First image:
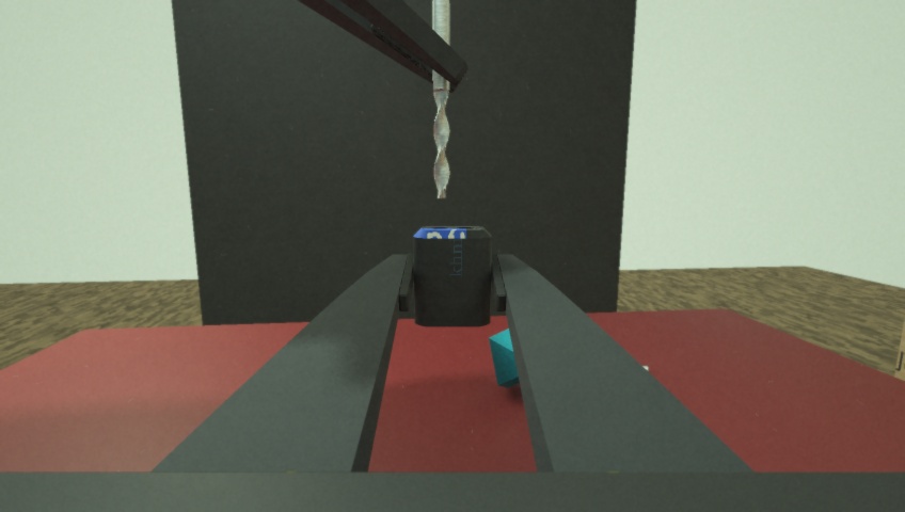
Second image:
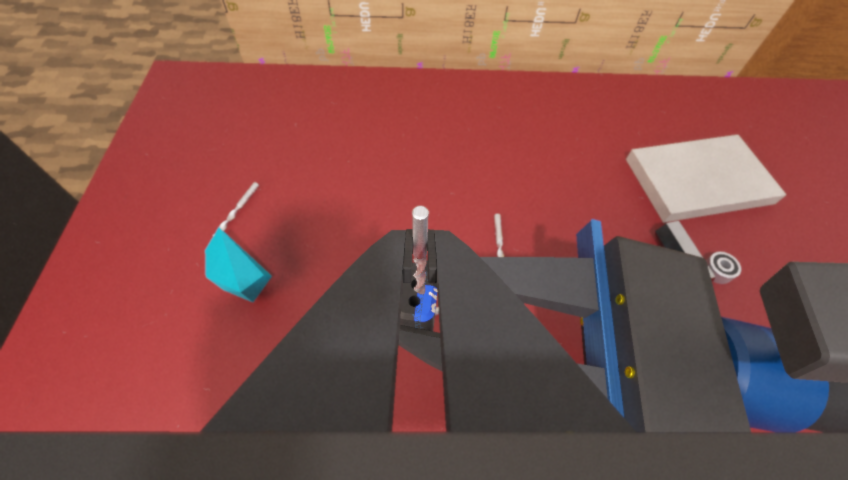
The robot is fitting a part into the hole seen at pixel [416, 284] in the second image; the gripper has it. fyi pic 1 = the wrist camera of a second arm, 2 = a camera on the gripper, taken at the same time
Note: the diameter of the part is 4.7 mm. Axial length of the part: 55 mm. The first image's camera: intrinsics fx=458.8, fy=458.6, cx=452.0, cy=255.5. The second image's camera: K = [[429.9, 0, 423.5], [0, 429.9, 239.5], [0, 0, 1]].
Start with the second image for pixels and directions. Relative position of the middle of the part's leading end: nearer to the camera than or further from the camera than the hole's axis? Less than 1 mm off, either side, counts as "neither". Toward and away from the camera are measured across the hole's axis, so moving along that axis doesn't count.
nearer
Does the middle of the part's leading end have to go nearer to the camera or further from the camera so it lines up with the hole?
further
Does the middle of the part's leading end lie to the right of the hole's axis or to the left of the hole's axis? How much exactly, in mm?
right, 1.2 mm
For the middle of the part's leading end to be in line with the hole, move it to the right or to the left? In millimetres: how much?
left, 1.2 mm
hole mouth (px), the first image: (465, 228)
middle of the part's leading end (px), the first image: (441, 197)
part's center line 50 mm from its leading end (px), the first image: (441, 17)
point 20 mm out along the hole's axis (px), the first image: (465, 160)
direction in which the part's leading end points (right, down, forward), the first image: [0.00, 0.99, 0.15]
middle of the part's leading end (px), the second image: (419, 290)
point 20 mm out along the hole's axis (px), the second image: (416, 261)
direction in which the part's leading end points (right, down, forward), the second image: [-0.01, 0.52, 0.85]
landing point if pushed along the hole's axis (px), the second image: (419, 300)
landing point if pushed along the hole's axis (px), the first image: (441, 228)
